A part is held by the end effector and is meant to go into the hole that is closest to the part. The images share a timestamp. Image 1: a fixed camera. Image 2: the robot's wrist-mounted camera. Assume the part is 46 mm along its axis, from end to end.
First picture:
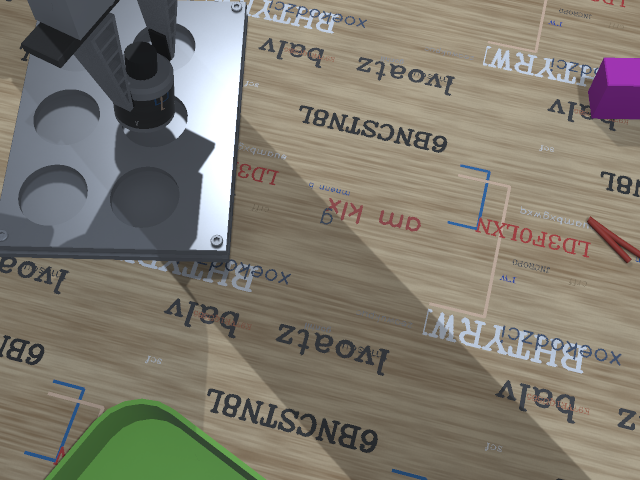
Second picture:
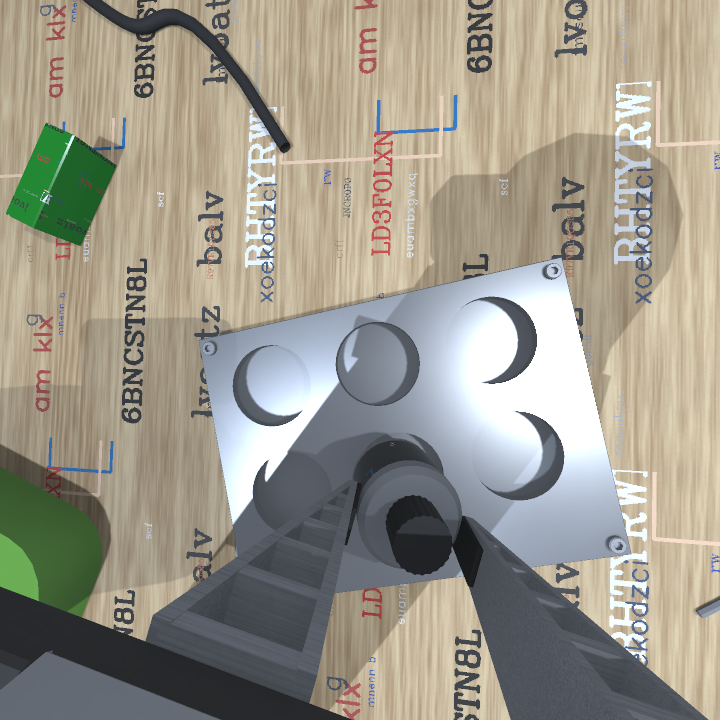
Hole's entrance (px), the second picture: (400,475)
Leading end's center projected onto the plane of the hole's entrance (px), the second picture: (392,468)

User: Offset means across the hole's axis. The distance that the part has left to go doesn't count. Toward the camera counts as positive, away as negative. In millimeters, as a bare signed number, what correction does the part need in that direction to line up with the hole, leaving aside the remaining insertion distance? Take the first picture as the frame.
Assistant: -1.4

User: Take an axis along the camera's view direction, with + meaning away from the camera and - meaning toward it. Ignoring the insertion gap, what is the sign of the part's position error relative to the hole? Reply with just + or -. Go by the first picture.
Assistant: -
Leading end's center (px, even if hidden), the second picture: (392,476)
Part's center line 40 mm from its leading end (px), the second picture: (417,533)

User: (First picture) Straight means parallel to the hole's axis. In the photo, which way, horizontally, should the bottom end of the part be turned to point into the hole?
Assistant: Right

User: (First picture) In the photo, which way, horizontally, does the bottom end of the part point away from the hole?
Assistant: Left
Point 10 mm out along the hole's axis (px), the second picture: (400,483)
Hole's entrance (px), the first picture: (154,118)
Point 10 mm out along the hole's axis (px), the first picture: (151,109)
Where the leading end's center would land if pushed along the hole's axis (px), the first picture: (148,122)
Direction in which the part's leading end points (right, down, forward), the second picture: [-0.08, -0.05, 1.00]

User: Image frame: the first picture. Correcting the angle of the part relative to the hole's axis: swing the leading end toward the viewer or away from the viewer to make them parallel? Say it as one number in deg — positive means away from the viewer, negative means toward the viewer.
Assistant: 7.4
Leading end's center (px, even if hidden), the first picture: (144,112)

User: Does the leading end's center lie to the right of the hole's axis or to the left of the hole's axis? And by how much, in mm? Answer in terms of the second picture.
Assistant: Left, 3.4 mm
